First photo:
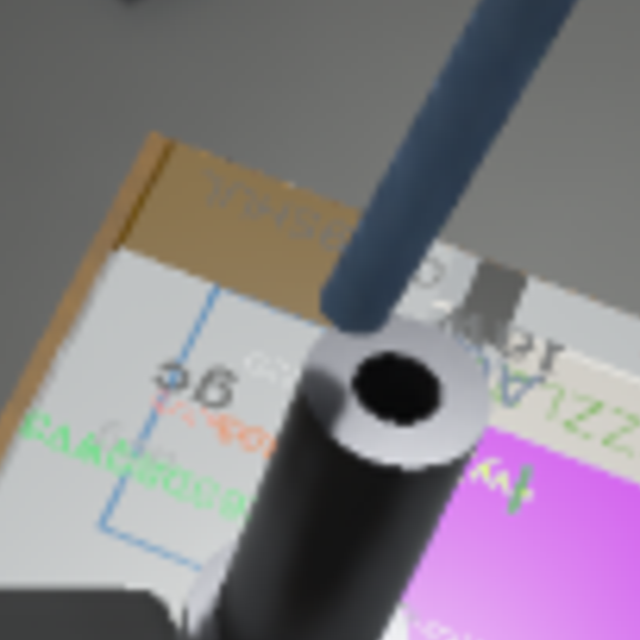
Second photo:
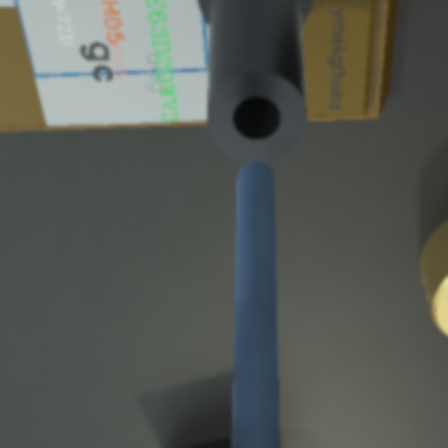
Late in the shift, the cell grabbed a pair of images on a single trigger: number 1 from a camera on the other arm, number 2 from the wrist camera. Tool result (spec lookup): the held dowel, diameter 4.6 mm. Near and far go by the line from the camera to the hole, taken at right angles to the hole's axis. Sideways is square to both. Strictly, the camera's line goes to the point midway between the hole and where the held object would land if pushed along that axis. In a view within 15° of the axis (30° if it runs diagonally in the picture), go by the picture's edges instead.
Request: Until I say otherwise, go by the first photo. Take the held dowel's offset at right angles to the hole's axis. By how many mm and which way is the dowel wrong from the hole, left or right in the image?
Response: 4.5 mm left

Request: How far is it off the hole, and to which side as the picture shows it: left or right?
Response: 4.5 mm to the left

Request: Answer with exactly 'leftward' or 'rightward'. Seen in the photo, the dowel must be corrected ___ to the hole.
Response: rightward

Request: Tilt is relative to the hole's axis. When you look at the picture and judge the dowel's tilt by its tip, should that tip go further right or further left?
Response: The tip should go further right.

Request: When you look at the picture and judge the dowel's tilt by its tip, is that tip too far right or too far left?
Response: The tip is too far left.
